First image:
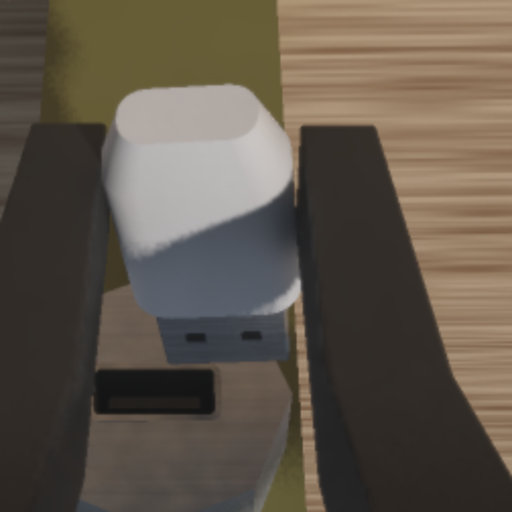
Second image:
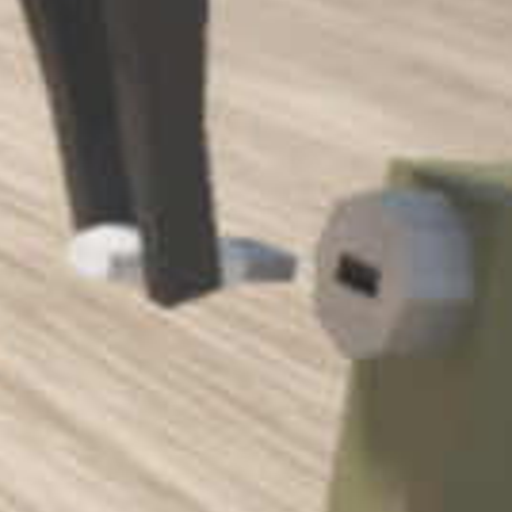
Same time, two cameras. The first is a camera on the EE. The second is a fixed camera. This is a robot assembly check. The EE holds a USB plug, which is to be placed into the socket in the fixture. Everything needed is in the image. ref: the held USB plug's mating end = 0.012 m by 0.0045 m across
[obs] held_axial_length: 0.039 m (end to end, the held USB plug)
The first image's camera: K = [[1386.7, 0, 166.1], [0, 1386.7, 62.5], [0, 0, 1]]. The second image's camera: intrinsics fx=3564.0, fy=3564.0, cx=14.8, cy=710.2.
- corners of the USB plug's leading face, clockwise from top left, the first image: (168,324), (288,319), (290,361), (167,365)
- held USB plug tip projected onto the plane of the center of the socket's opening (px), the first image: (226,394)
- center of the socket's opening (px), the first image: (154,391)
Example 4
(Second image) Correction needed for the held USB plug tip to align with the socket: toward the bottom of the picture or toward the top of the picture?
down
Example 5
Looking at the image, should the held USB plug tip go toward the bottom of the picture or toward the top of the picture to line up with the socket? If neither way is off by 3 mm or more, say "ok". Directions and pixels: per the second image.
ok
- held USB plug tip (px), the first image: (228,342)
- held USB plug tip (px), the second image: (275,260)
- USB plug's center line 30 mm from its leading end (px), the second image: (131,258)
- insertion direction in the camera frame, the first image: [0.02, 0.63, 0.78]
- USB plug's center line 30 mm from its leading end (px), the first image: (198,175)
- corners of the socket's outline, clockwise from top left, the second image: (340,250), (382,270), (376,301), (334,281)
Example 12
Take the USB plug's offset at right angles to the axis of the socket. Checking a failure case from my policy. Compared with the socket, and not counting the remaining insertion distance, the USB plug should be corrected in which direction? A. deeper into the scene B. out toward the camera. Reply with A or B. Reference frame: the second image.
B
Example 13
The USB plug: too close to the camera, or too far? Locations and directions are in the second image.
Too far
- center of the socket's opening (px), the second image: (358,276)
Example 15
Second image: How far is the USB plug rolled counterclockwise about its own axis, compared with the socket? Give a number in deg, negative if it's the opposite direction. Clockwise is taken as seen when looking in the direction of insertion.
-1
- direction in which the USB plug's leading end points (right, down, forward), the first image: [0.12, 0.61, 0.78]
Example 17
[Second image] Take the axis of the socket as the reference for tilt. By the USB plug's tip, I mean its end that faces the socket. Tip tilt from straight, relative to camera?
6° away from the camera.
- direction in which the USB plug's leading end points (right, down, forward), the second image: [0.82, -0.06, 0.57]
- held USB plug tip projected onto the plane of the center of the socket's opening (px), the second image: (334,262)
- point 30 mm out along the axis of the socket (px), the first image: (146,241)
